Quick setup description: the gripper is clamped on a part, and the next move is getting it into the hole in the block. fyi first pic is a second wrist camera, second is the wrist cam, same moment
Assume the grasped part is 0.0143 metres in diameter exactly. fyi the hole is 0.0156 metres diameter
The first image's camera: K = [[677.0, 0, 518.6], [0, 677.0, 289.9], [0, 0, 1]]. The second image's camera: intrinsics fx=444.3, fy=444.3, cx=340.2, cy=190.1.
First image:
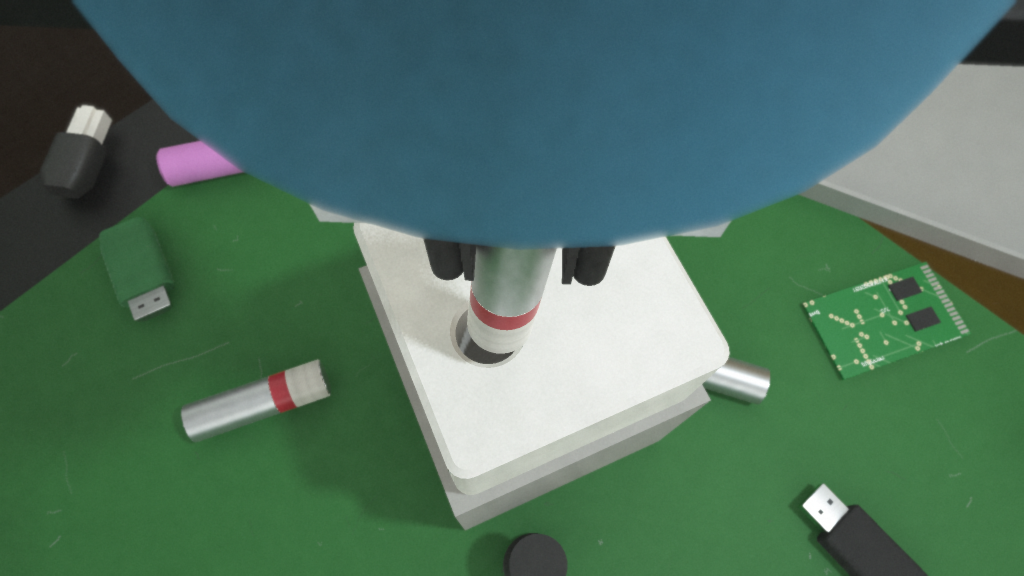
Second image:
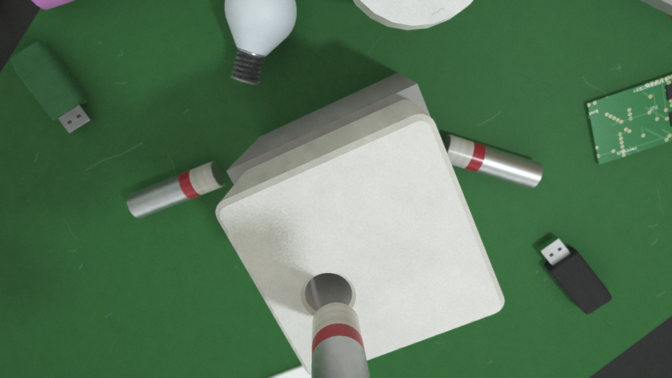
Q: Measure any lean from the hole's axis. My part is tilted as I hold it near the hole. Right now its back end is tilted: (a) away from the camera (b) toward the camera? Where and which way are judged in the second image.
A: b

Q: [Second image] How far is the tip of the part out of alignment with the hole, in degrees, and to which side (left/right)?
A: 4.0 degrees, left

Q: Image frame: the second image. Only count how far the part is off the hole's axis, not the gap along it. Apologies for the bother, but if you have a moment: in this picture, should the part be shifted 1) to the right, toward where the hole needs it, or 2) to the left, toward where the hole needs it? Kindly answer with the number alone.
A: 2

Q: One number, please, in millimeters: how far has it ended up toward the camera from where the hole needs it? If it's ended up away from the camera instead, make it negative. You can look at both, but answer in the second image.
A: -2 mm

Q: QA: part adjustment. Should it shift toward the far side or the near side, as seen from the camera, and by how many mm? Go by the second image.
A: Near side, 2 mm
